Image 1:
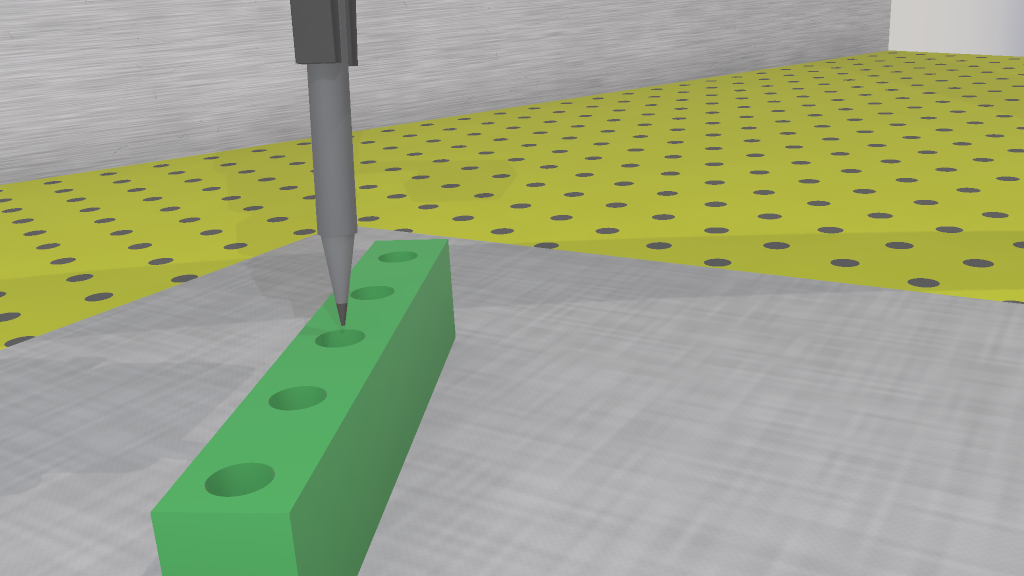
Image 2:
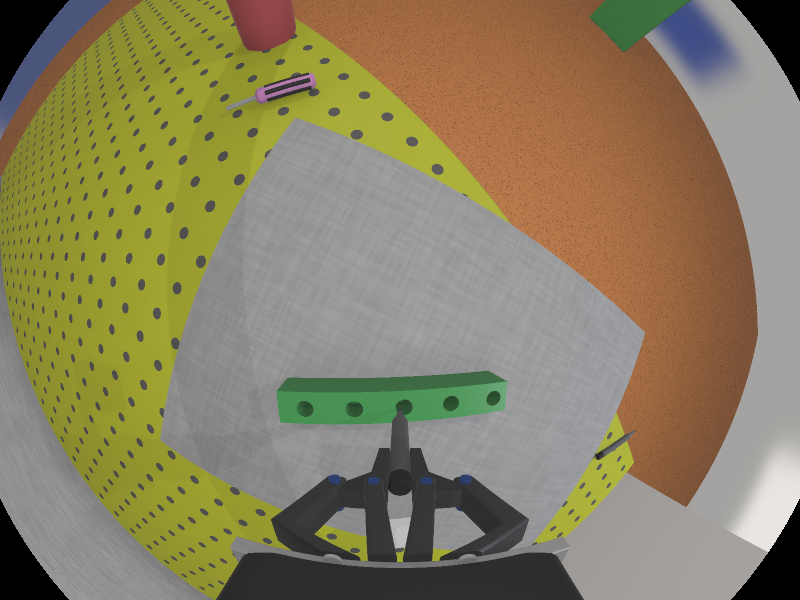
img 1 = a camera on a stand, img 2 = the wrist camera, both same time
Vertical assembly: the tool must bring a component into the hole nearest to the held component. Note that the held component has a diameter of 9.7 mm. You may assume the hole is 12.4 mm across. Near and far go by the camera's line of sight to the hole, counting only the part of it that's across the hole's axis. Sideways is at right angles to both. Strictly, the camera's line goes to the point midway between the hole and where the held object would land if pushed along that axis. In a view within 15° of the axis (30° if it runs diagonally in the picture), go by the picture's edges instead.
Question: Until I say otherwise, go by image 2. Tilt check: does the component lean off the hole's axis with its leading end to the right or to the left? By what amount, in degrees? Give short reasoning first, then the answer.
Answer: Leading end at (399, 408)
50 mm back along its center line: (399, 443)
If it were straight, that would be at (414, 443)
The difference has a component of 12.8 px to the left
At about 1.89 px/mm, that's 12.8 / 1.89 = 6.8 mm
Its rear end leans asin(6.8 / 50) = 8° that way, so its leading end points to the right
Answer: Right, 8°
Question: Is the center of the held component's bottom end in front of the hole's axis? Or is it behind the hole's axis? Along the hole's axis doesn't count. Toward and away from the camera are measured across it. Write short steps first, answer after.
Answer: Image 2: leading end at (399, 408), hole at (404, 407)
Image 1: leading end at (343, 325), hole at (340, 338)
Let g be the gap along the axis, d the offset away from image 2's camera, and s the offset to the right in image 2
s ≈ -2.9 mm
In image 2 it looks -0.3 mm out along the axis: 0.41 g + 0.91 d + 0.02 s = -0.3
In image 1 it looks 3.1 mm out along the axis: 0.94 g - 0.02 d - 0.35 s = 3.1
Solving: g = 2.2 mm, d = -1.3 mm
Answer: In front
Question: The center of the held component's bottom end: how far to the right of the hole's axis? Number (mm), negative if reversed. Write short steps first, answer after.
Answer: Leading end at (399, 408), hole at (404, 407)
Gap along the axis ≈ 2.2 mm
Pushed straight in, it lands at (399, 407)
Its miss has a component of 4.2 px to the left
Scale that way ≈ 1.42 px/mm
Offset = 4.2 / 1.42 = 3.0 mm
Answer: -3.0
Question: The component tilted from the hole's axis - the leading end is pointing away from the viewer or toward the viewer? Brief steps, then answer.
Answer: Leading end at (399, 408)
50 mm back along its center line: (399, 443)
If it were straight, that would be at (414, 443)
The difference has a component of 4.7 px toward the viewer
At about 1.56 px/mm, that's 4.7 / 1.56 = 3.0 mm
Its rear end leans asin(3.0 / 50) = 3° that way, so its leading end points away from the viewer
Answer: Away
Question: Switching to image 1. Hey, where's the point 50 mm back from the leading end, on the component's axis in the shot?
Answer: (331, 121)
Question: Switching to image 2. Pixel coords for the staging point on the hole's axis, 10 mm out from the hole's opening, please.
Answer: (406, 413)
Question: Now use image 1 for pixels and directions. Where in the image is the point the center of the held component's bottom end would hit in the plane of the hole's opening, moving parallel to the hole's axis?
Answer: (344, 333)
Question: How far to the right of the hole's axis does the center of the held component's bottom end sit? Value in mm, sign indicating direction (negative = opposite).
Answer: 1.1
